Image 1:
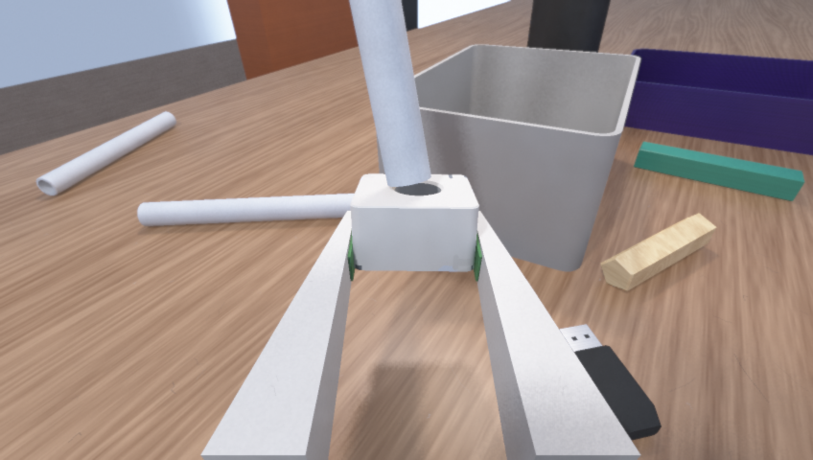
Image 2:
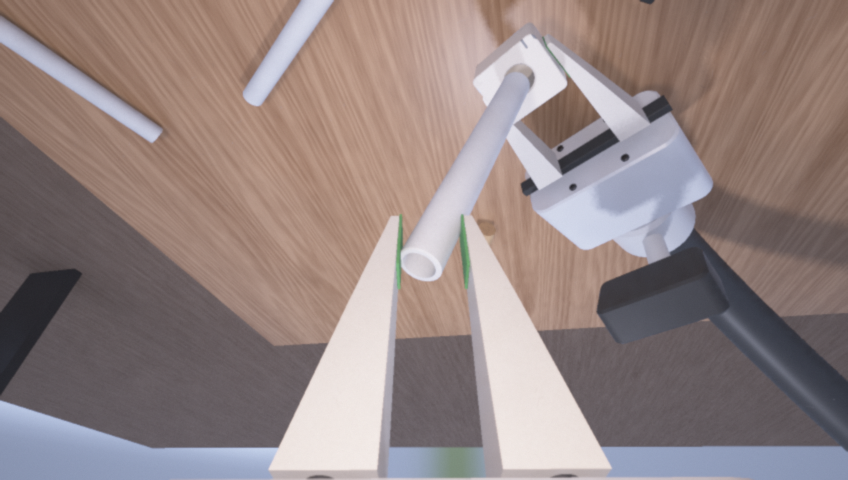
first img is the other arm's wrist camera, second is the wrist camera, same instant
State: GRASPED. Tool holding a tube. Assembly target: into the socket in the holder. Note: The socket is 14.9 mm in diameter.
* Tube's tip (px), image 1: [409, 180]
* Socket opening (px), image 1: [417, 187]
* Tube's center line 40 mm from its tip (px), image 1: [383, 43]
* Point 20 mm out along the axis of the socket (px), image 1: [419, 122]
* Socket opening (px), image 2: [519, 80]
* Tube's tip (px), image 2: [515, 86]
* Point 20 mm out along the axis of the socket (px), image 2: [520, 96]
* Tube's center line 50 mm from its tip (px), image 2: [489, 135]
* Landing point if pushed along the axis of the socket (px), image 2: [515, 84]
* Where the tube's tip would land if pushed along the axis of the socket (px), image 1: [409, 187]
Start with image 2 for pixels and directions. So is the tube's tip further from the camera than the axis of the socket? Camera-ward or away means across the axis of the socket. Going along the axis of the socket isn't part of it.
Yes
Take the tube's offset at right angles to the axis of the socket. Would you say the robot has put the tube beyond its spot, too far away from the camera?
Yes
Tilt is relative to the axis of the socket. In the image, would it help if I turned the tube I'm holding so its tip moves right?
No
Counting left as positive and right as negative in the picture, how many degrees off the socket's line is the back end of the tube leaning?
13°
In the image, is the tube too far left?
Yes
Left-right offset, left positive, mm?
2.0 mm
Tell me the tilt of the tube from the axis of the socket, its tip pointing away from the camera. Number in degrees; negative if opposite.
-1
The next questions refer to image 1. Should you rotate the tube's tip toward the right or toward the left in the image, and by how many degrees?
Toward the left, 11°
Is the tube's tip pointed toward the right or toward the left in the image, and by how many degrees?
Toward the right, 11°
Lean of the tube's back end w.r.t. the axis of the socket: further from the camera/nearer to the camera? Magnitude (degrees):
Further, 6 degrees
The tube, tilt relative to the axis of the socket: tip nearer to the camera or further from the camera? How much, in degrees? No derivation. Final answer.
Nearer, 6 degrees
